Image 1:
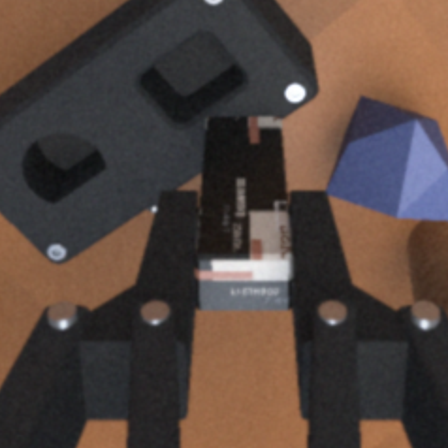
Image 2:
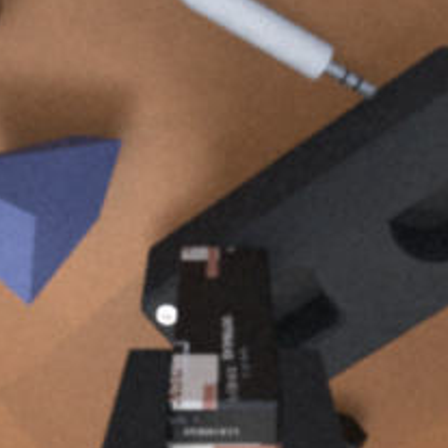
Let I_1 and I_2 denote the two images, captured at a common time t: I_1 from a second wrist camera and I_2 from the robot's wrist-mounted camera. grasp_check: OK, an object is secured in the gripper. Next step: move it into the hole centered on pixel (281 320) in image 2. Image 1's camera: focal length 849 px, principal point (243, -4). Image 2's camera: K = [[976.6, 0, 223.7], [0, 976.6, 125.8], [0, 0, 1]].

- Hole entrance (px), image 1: (191, 81)
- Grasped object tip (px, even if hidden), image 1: (243, 138)
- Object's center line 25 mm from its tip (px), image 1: (243, 196)
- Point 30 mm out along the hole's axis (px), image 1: (183, 144)
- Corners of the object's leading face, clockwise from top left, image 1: (209, 117), (278, 117), (277, 159), (210, 159)
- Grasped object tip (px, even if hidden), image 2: (224, 273)
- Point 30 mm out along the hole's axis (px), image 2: (290, 403)
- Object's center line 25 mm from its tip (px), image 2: (224, 338)
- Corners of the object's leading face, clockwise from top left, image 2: (184, 249), (263, 249), (262, 296), (185, 296)
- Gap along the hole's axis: 0.35 cm
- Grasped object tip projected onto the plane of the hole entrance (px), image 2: (224, 265)
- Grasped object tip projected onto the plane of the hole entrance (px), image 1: (243, 131)

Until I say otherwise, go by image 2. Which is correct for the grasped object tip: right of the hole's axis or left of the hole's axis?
Left

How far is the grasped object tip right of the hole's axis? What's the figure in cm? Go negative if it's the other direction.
-1.21

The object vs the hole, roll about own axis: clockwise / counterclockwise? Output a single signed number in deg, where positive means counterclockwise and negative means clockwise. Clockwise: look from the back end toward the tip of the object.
-37

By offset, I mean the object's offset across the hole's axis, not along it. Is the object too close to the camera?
Yes.

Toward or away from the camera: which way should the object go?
Away from the camera

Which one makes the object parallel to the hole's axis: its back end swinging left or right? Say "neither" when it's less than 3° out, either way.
neither

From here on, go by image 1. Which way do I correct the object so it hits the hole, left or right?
left

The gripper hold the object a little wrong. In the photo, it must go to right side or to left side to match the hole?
Left side
